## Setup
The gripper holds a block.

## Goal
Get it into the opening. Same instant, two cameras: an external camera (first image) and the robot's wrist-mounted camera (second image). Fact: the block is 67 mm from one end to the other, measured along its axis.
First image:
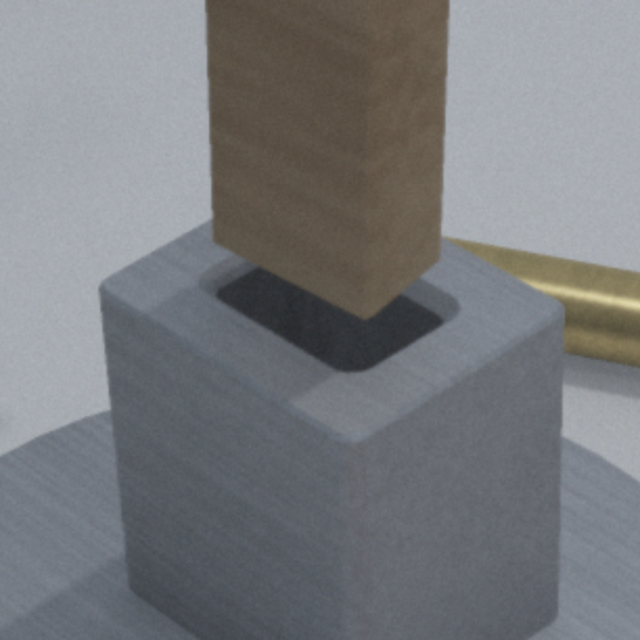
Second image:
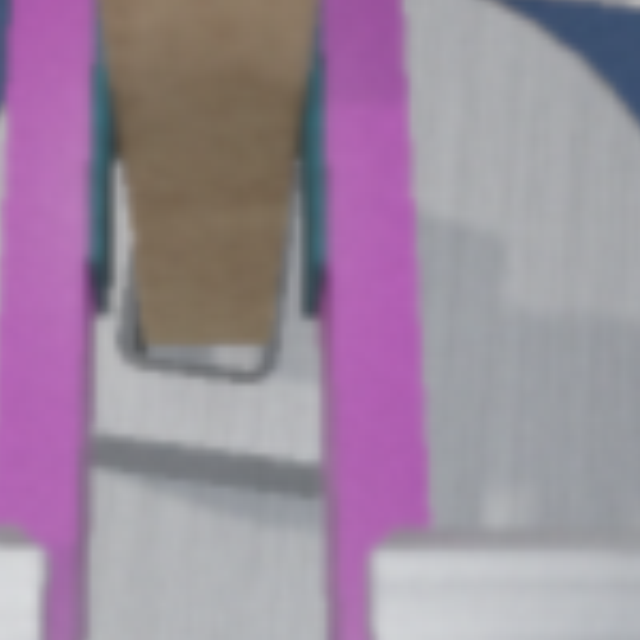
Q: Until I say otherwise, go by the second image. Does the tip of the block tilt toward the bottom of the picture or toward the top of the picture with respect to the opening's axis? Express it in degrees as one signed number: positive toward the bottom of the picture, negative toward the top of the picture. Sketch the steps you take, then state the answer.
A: Tip at (207, 249)
30 mm back along its center line: (208, 106)
If it were straight, that would be at (187, 143)
The difference has a component of 37.4 px toward the top of the picture
At about 15.86 px/mm, that's 37.4 / 15.86 = 2.4 mm
Its upper end leans asin(2.4 / 30) = 5° that way, so its tip points toward the bottom of the picture
So: 5
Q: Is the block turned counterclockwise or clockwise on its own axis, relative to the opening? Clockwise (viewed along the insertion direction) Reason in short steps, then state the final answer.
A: Across its tip, its midline runs from (156, 249) to (258, 249)
Matched to the opening, that would run from (157, 242) to (258, 256)
So it's rolled about 8° counterclockwise
So: counterclockwise
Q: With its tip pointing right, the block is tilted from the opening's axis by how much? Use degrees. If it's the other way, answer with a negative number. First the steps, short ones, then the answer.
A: Tip at (207, 249)
30 mm back along its center line: (208, 106)
If it were straight, that would be at (187, 143)
The difference has a component of 20.8 px right
At about 16.47 px/mm, that's 20.8 / 16.47 = 1.3 mm
Its upper end leans asin(1.3 / 30) = 2° that way, so its tip points left
So: -2
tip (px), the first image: (325, 257)
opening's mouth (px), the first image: (327, 294)
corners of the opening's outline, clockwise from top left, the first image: (208, 280), (304, 226), (449, 307), (352, 366)
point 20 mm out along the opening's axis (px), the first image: (318, 70)
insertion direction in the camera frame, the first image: [0.09, 0.75, 0.66]
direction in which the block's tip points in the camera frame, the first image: [0.06, 0.69, 0.72]
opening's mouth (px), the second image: (209, 258)
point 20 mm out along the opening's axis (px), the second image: (197, 196)
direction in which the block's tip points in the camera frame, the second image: [0.01, 0.42, 0.91]
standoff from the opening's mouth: 3.4 mm
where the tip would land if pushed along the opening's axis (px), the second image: (209, 258)
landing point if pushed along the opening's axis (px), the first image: (327, 294)
